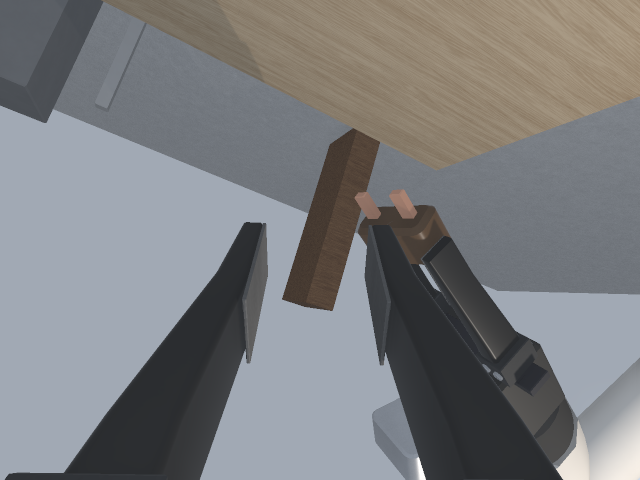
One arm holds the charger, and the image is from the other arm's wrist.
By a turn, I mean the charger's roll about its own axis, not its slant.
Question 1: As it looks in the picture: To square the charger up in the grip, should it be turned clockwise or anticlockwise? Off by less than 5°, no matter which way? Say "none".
Clockwise
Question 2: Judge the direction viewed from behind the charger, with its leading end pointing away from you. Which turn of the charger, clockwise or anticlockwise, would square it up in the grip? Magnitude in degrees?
Anticlockwise, 19°
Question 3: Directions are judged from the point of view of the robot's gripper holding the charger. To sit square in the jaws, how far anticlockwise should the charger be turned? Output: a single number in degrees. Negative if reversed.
+19
